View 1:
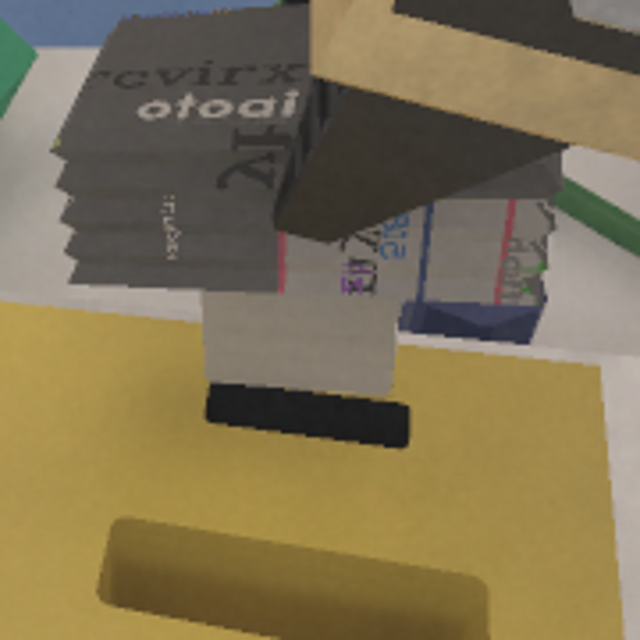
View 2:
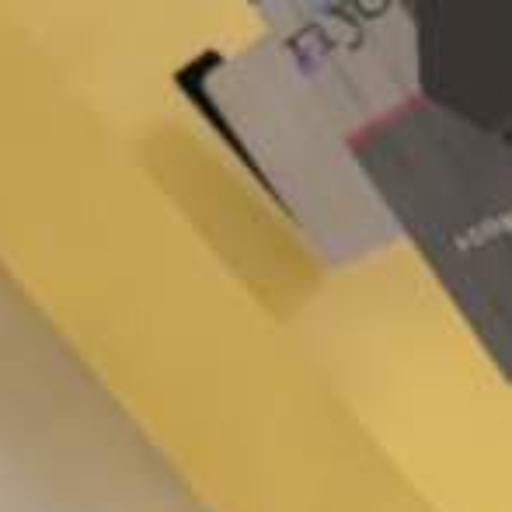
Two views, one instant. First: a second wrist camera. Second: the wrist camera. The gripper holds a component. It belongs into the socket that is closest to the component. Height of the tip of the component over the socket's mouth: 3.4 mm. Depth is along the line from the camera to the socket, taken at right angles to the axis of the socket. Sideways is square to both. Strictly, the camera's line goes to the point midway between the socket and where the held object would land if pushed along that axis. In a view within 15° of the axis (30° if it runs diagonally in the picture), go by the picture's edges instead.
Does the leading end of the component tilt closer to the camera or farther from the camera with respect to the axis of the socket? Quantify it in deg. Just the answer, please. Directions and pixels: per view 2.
Farther, 7°
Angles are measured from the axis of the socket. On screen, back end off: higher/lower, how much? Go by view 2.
Lower, 6°
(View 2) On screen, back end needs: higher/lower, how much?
Higher, 6°
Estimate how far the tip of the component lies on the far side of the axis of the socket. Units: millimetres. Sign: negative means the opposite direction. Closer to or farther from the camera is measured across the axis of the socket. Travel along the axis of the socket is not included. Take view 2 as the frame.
-3.5
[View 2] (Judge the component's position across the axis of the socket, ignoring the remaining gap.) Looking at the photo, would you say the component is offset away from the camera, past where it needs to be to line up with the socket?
No
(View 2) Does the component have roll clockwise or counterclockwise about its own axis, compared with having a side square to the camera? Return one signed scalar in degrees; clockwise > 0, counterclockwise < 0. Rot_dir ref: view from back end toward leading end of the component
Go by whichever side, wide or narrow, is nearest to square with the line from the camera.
-3
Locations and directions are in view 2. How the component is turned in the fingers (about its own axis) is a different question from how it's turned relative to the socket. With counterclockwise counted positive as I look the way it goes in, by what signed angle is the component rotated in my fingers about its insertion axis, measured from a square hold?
-7°
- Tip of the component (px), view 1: (297, 376)
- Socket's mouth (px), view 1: (305, 413)
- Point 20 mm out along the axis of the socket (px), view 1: (326, 309)
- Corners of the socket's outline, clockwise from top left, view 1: (210, 379), (411, 404), (409, 450), (202, 422)
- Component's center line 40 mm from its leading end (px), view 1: (302, 113)
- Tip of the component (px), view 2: (282, 164)
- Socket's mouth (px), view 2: (271, 153)
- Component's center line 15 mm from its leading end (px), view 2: (375, 107)
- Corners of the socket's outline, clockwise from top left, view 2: (168, 76), (213, 44), (373, 230), (332, 267)
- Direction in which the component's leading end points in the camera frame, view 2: [-0.34, 0.23, 0.91]
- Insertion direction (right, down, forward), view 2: [-0.36, 0.38, 0.85]
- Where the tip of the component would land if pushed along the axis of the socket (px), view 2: (263, 181)
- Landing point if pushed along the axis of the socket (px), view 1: (294, 392)
